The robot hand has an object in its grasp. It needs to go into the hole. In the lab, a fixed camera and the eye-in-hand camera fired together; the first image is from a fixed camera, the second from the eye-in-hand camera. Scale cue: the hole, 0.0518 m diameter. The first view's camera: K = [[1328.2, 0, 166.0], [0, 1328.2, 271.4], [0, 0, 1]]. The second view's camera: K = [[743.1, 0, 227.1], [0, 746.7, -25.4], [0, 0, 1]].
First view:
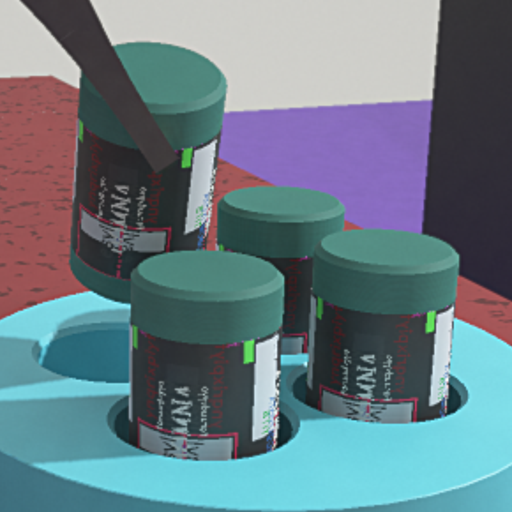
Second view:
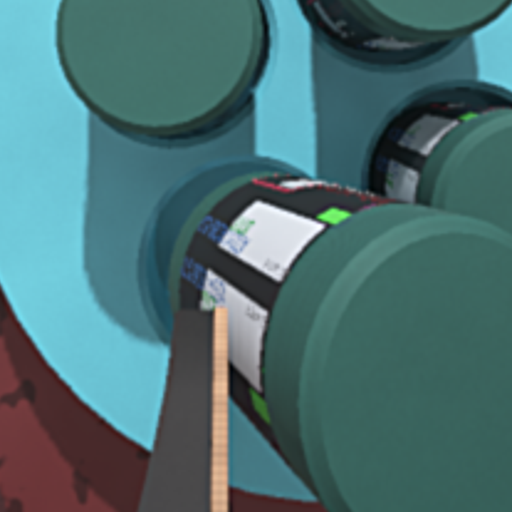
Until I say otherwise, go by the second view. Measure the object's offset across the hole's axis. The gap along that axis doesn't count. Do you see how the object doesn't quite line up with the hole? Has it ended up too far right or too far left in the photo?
It's ended up too far right.
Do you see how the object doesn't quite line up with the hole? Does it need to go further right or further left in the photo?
It needs to go further left.
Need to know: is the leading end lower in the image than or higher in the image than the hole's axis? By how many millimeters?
Higher, 5.6 mm
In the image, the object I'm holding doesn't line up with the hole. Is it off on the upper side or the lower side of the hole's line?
upper
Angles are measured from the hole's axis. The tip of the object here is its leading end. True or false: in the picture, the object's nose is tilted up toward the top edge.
False
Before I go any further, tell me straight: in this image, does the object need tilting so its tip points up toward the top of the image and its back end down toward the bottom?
Yes
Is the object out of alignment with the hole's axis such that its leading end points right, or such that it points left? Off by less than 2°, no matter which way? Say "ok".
Left
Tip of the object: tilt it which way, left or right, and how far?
18° to the right
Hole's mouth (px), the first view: [116, 350]
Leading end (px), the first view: [136, 268]
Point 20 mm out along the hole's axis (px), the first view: [117, 292]
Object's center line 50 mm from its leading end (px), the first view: [148, 132]
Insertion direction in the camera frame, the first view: [-0.02, 0.95, 0.30]
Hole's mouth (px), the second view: [246, 267]
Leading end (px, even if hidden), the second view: [262, 273]
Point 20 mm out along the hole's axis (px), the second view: [249, 289]
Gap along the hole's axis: 28.8 mm
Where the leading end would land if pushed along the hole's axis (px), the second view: [257, 244]
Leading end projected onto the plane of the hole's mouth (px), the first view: [134, 353]
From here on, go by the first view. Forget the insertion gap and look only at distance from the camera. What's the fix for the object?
Move it away from the camera.
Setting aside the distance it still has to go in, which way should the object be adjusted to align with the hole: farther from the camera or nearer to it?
Farther
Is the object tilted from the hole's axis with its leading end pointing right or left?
Left
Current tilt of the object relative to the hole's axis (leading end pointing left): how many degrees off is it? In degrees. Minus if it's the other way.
4
